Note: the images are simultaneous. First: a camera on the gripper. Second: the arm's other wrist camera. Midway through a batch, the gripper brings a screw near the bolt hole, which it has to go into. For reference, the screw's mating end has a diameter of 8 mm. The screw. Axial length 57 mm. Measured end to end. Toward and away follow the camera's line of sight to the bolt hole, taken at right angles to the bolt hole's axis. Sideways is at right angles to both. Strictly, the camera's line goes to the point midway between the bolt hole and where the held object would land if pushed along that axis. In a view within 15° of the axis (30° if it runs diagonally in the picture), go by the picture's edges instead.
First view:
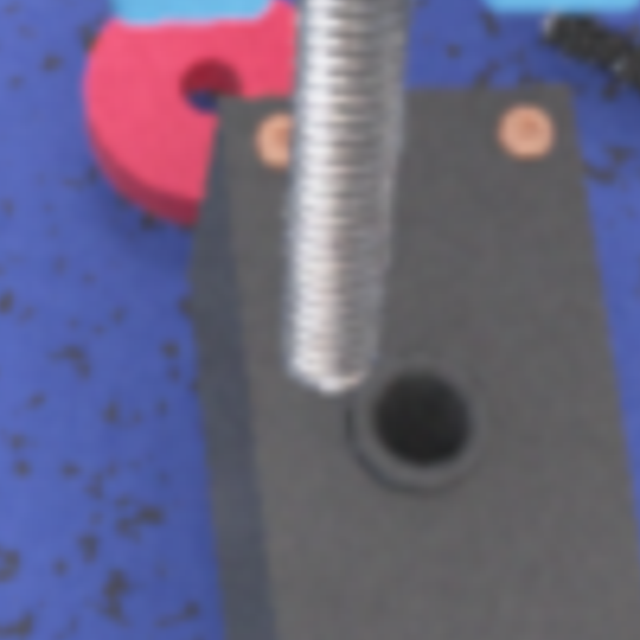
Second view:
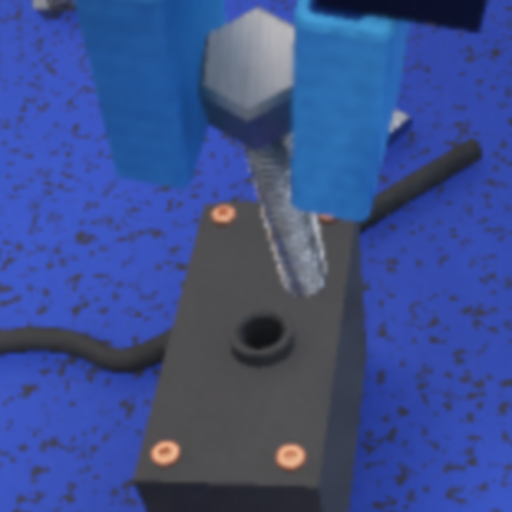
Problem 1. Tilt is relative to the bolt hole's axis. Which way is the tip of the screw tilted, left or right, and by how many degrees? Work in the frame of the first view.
Right, 14 degrees

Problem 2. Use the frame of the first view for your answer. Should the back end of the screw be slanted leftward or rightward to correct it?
It should be slanted rightward.

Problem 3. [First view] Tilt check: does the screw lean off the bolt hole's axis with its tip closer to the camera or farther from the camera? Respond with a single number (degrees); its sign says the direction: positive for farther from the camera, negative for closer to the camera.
-19

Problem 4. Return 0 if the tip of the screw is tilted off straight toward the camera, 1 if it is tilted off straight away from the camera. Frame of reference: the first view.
0

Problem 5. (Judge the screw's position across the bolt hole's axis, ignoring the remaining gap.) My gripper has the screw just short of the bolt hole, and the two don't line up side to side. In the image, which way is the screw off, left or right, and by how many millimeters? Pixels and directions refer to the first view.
Left, 9.6 mm

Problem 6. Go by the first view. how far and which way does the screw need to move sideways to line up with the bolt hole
9.6 mm right
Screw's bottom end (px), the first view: (328, 355)
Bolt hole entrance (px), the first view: (423, 417)
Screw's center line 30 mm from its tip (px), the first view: (348, 73)
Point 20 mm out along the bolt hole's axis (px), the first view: (468, 344)
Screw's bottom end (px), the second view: (304, 277)
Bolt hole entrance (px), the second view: (260, 330)
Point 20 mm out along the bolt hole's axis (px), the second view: (244, 247)
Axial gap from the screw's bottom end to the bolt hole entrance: 14.6 mm
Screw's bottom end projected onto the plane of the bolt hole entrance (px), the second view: (312, 336)
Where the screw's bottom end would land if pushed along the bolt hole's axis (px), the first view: (306, 408)

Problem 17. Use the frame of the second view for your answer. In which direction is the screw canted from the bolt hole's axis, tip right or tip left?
Right

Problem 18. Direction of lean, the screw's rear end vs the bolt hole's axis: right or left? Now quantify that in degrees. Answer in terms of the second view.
Left, 4°
